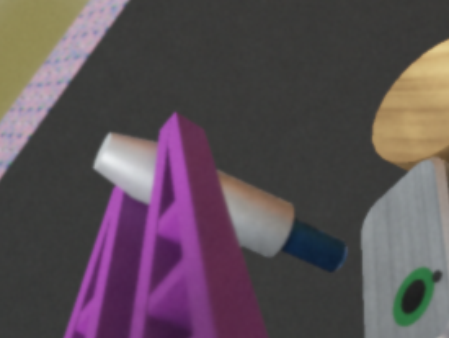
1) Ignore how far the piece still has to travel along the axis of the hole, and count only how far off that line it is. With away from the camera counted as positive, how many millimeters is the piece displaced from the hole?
1.1 mm
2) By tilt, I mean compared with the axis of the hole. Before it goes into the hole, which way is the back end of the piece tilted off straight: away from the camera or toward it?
The back end is tilted 2° away from the camera.
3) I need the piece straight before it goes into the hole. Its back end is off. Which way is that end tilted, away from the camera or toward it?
Away from the camera.
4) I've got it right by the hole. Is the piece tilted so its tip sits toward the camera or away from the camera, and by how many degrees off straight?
Tip toward the camera, 2°
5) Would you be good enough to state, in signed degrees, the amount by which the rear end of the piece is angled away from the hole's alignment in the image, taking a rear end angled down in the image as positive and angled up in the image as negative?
+4°
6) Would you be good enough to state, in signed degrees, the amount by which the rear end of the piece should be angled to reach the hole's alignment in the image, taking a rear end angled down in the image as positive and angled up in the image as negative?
-4°
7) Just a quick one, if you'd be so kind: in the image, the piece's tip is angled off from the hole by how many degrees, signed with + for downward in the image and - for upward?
-4°
